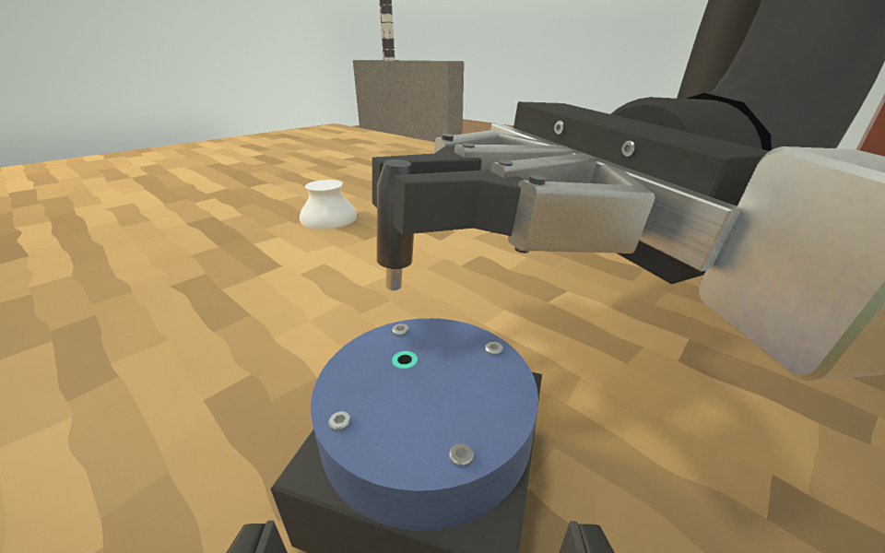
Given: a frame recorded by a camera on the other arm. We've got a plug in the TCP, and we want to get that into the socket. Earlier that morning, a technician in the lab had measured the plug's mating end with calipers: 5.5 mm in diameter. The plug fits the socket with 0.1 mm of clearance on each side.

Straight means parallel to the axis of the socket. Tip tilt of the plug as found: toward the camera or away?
As found, the tip is tilted 1.7° away from the camera.
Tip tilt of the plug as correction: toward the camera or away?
As correction, the tip should be tilted 1.7° toward the camera.
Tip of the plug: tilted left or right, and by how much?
Left by 5.2°
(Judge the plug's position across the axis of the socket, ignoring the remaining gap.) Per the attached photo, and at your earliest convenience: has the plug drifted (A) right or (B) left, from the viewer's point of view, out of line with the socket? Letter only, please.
B
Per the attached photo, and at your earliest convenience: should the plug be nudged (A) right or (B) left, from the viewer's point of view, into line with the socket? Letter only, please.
A
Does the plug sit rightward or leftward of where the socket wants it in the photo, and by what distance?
Leftward, 2 mm
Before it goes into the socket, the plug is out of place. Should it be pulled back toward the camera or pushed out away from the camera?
Pulled back
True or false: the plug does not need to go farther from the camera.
True
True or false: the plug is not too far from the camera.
False
